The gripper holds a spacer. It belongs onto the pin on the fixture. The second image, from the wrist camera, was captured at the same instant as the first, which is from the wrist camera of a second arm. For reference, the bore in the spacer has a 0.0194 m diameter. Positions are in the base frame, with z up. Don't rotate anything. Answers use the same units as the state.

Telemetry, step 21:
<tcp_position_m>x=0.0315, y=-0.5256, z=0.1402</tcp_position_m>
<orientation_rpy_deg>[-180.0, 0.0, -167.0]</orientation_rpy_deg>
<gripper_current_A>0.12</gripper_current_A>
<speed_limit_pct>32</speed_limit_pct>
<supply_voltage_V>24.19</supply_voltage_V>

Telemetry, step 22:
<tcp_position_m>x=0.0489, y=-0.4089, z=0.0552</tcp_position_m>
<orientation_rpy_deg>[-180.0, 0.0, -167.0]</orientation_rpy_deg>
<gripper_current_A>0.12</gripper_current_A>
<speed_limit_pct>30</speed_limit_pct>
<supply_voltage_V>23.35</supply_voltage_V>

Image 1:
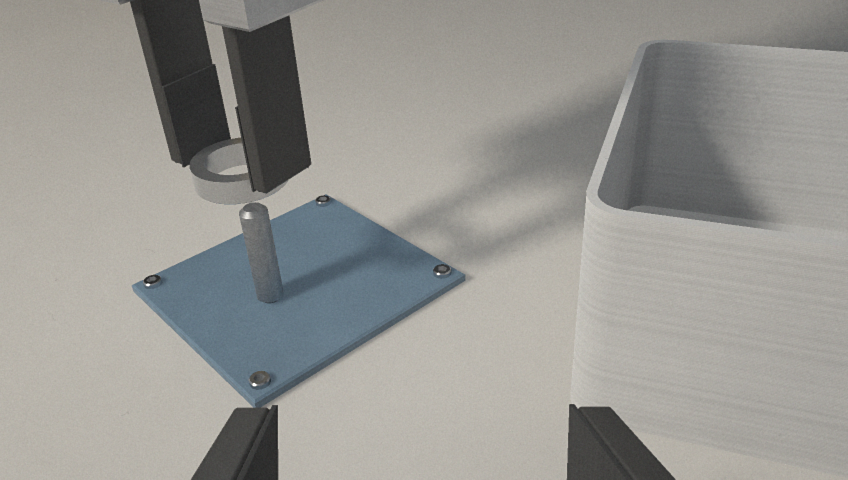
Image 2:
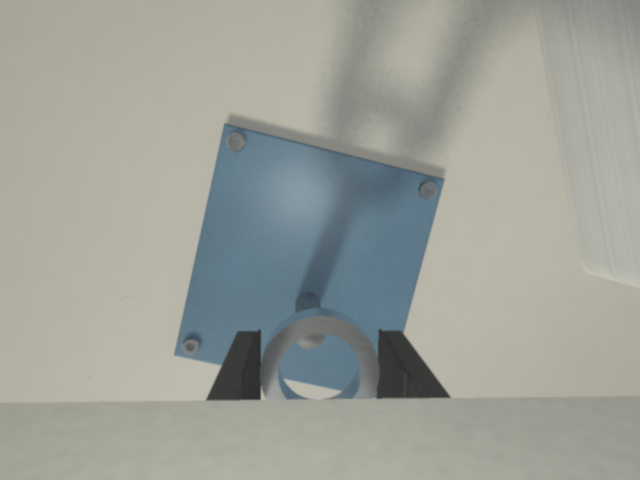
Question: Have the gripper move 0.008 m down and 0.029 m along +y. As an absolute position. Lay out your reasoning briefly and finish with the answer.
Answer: Now at x=0.0489, y=-0.4089, z=0.0552
Move by x=0.0000, y=0.0290, z=-0.0080
x: 0.0489 + 0.0000 = 0.0489
y: -0.4089 + 0.0290 = -0.3799
z: 0.0552 - 0.0080 = 0.0472
=> x=0.0489, y=-0.3799, z=0.0472

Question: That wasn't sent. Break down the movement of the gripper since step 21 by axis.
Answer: x=0.0174, y=0.1167, z=-0.0850

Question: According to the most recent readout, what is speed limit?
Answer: 30%
